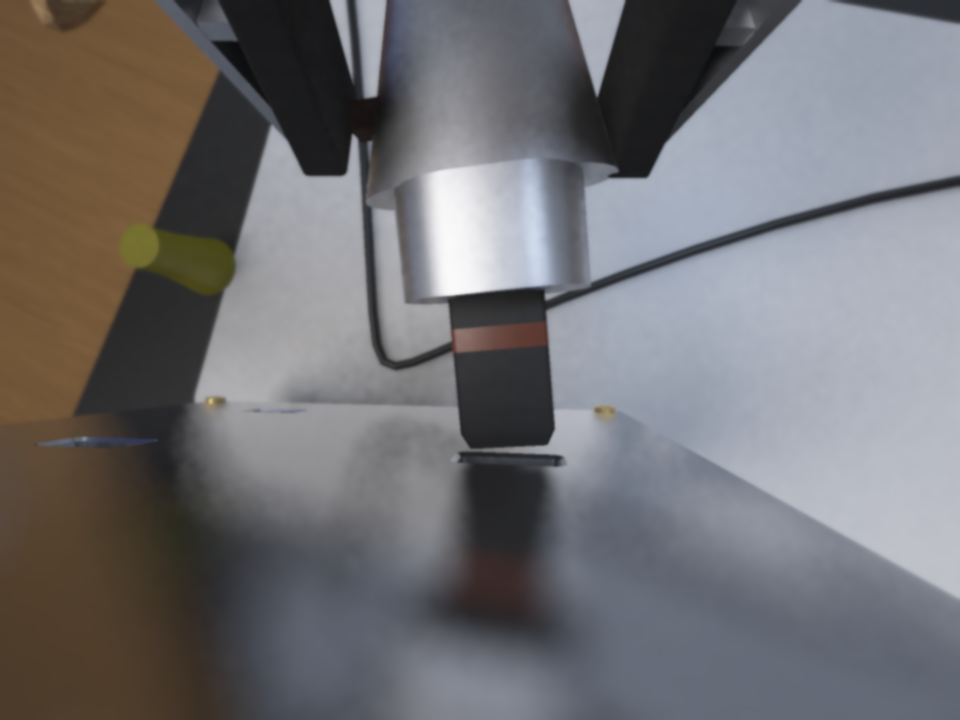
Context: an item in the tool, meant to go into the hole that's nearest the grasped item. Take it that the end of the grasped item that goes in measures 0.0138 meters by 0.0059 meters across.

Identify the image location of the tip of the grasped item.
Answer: (509, 442)

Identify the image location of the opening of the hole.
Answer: (508, 458)

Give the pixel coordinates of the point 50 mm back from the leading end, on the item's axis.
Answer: (480, 95)

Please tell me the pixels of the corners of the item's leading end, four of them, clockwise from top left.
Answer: (474, 440), (547, 436), (548, 445), (469, 449)

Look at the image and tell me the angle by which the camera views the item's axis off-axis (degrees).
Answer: 74 deg

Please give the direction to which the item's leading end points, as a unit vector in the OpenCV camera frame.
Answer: [0.09, 0.99, 0.08]

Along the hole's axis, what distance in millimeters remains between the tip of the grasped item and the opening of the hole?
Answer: 1.4 mm

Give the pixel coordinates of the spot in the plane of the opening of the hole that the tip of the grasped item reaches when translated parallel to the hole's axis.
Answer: (509, 452)

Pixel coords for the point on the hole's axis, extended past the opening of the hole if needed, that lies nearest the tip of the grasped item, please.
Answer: (509, 448)

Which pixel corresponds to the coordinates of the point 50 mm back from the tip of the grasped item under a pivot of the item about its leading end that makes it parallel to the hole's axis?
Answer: (513, 110)

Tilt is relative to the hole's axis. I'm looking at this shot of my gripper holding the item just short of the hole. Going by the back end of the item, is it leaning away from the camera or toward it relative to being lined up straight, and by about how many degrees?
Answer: Toward the camera, 5°

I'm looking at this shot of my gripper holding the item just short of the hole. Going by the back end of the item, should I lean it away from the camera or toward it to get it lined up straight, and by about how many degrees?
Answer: Away from the camera, 5°

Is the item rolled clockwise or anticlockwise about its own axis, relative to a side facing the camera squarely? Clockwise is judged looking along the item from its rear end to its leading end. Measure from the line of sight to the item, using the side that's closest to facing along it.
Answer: Clockwise

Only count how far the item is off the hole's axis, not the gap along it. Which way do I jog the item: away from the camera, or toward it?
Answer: toward

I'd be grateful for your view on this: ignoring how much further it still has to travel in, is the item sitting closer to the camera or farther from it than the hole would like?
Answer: farther

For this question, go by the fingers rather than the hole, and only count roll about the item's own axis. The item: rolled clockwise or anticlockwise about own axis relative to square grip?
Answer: Clockwise

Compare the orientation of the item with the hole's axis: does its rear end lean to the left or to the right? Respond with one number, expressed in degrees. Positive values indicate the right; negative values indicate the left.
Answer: -5

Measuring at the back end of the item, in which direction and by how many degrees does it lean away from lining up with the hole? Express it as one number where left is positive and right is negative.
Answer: +5°
